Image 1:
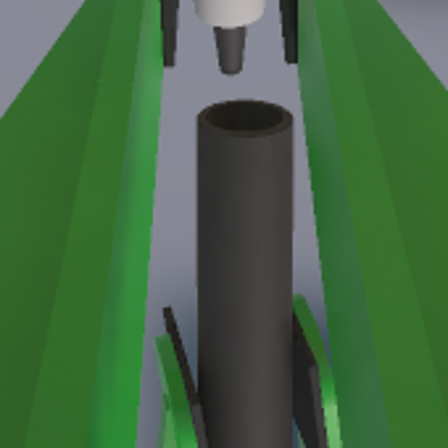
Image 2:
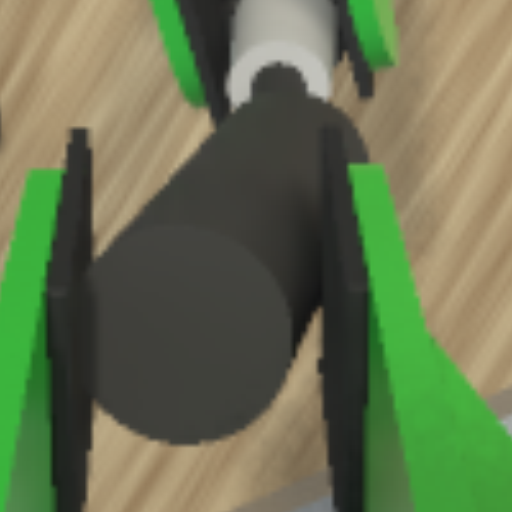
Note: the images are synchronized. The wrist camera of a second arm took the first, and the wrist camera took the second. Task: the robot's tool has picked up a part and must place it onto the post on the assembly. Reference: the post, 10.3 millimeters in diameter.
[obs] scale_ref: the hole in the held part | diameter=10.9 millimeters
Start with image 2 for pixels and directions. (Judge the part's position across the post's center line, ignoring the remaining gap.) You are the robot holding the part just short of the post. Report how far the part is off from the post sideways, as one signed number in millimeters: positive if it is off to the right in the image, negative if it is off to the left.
+1.6 mm
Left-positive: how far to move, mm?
1.6 mm
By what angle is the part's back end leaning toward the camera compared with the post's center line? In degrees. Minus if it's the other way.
15
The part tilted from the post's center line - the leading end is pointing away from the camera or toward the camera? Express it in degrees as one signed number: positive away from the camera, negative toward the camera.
15
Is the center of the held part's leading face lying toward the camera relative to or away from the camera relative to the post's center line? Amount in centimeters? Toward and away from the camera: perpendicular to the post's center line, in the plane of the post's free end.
0.07 cm toward
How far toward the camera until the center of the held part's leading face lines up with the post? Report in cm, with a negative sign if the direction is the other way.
-0.07
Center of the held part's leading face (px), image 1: [244, 116]
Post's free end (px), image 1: [231, 68]
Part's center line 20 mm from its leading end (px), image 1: [244, 252]
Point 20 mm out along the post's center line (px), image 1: [234, 185]
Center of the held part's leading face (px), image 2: [288, 170]
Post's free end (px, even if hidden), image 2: [273, 134]
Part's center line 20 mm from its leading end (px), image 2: [253, 225]
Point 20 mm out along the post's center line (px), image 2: [260, 246]
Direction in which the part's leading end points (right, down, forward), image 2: [0.15, -0.17, 0.97]
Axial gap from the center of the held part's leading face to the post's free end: 0.79 cm
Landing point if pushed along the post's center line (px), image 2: [292, 129]
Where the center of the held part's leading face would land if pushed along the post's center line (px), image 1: [243, 68]
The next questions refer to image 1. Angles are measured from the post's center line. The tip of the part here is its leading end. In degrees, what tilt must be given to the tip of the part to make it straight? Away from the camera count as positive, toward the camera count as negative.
-16°
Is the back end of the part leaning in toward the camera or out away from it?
toward
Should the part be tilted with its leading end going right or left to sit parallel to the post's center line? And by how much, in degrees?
1° left
